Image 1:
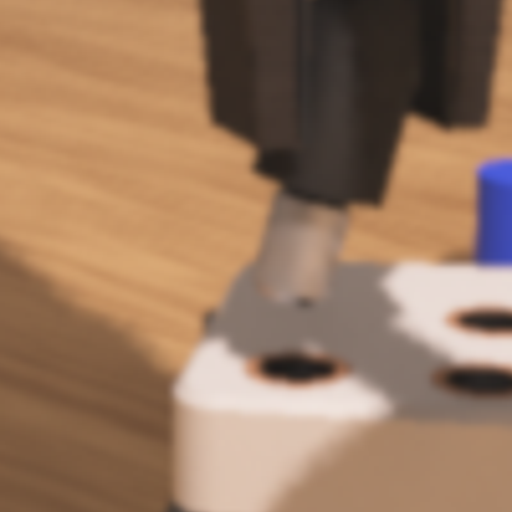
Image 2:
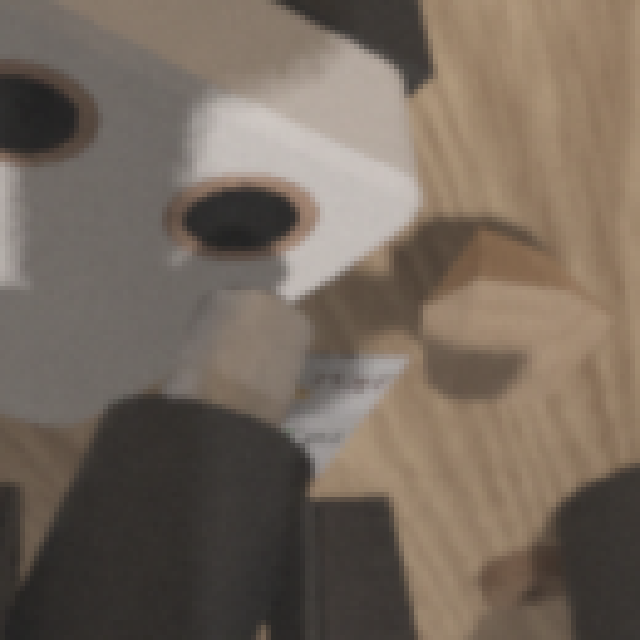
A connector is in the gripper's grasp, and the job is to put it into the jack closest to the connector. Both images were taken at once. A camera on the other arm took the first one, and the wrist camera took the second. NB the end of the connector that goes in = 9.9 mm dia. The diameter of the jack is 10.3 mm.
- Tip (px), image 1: (286, 299)
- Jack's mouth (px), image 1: (297, 369)
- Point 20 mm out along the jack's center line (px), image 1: (300, 213)
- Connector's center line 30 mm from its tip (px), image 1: (351, 62)
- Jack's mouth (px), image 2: (241, 219)
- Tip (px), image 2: (259, 308)
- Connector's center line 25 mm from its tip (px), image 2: (158, 569)
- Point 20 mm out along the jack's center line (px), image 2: (243, 416)
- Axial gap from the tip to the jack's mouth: 9.2 mm
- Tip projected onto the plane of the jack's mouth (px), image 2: (256, 222)
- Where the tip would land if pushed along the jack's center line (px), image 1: (285, 370)
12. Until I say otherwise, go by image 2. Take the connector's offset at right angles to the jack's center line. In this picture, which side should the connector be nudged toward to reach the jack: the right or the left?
It should be nudged toward the left.
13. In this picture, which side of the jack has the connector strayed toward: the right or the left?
It has strayed toward the right.
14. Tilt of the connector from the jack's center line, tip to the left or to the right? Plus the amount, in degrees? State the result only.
Right, 16.8°
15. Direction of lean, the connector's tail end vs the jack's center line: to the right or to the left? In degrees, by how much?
Left, 16.8°
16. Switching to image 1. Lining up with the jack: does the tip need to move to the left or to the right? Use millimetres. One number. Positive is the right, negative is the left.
1.5
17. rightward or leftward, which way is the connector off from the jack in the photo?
leftward
